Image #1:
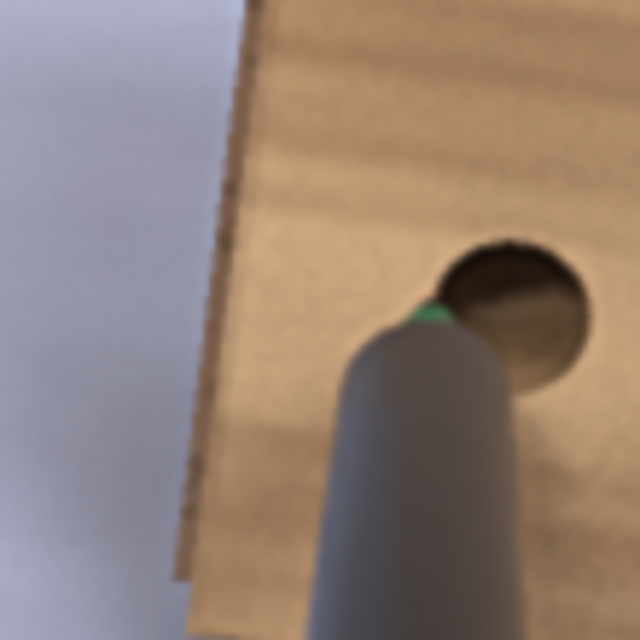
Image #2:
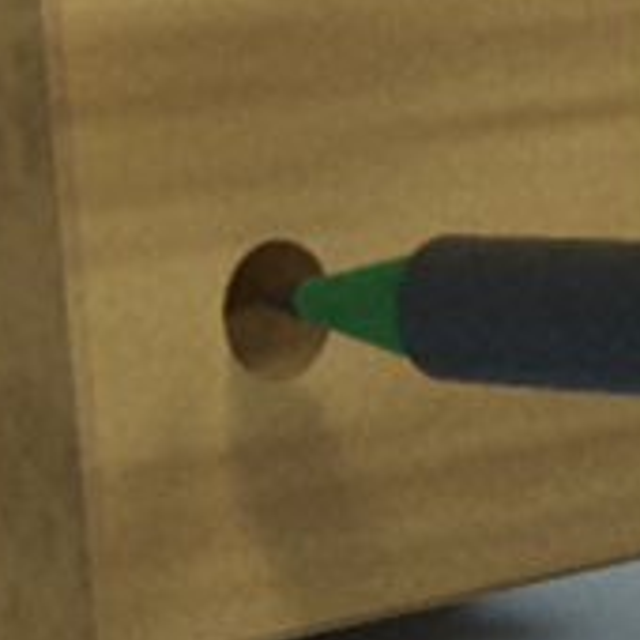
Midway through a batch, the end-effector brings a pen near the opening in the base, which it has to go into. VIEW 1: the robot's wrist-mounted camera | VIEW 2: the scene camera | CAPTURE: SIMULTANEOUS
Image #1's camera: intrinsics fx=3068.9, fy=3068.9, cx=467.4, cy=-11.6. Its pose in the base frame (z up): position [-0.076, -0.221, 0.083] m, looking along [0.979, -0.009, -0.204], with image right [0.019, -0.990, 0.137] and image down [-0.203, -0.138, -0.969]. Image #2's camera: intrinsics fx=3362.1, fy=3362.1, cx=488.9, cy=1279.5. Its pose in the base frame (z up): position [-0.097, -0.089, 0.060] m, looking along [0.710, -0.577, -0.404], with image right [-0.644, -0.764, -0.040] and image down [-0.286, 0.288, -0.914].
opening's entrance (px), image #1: [510, 318]
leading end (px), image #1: [429, 305]
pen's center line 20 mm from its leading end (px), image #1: [425, 413]
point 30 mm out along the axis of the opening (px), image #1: [506, 512]
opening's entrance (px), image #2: [278, 311]
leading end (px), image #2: [266, 298]
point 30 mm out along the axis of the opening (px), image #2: [573, 350]
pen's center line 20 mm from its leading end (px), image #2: [464, 309]
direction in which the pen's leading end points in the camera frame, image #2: [-0.65, -0.24, 0.72]
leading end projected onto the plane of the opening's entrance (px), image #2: [219, 292]
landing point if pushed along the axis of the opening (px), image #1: [432, 277]
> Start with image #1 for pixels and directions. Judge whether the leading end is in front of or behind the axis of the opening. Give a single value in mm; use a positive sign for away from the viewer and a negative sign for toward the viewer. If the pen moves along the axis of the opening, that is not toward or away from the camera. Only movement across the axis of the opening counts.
-2.1
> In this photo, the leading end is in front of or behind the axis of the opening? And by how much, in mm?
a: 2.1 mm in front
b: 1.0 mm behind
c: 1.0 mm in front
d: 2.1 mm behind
a
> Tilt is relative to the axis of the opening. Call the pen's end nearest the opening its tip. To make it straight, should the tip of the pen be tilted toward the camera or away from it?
The tip should be tilted 2° toward the camera.
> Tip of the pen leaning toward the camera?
No
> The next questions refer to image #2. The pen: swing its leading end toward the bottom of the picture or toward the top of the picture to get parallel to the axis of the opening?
up
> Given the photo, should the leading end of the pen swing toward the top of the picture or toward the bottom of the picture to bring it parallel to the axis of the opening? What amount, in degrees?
3° up
